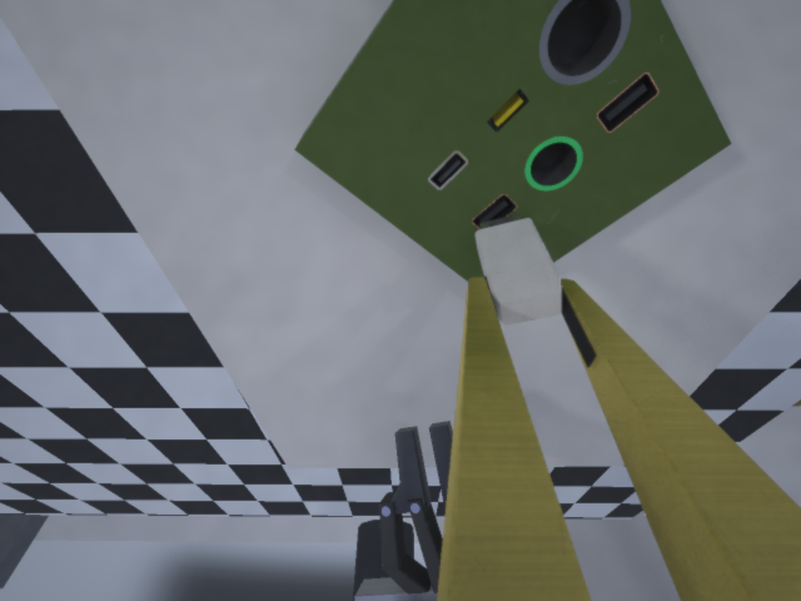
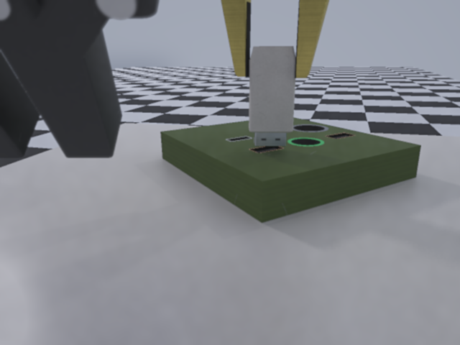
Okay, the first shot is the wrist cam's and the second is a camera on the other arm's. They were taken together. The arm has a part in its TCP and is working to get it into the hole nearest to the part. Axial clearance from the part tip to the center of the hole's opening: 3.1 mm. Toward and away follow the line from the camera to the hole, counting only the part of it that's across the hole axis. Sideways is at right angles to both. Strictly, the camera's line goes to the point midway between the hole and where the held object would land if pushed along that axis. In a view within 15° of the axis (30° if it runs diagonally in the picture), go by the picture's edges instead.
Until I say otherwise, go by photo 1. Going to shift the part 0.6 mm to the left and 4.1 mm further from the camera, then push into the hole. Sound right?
Not yet. That move goes the wrong way. Turn the part 31.9° anticlockwise, as seen from its tail end. Move the part 0.6 mm to the left and 4.1 mm nearer to the camera. Then guide it straight in.
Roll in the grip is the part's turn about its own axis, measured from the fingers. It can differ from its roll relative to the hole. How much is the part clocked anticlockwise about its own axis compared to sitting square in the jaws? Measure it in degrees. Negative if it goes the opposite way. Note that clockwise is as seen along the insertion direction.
18.3
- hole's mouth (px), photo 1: (494, 214)
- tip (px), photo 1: (500, 226)
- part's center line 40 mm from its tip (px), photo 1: (527, 299)
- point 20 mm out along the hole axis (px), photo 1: (504, 245)
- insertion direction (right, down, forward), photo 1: [0.01, -0.69, 0.72]
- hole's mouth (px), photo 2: (266, 148)
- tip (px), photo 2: (269, 144)
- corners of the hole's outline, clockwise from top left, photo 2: (248, 149), (274, 144), (284, 148), (258, 152)
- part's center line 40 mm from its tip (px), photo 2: (272, 55)
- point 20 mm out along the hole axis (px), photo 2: (267, 107)
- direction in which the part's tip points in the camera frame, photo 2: [0.00, 0.95, 0.31]
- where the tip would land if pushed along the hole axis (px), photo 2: (269, 150)
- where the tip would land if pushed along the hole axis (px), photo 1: (498, 222)
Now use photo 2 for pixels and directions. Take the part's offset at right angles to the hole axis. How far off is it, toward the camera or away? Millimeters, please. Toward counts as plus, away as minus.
+3.8 mm
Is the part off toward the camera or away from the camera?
toward the camera
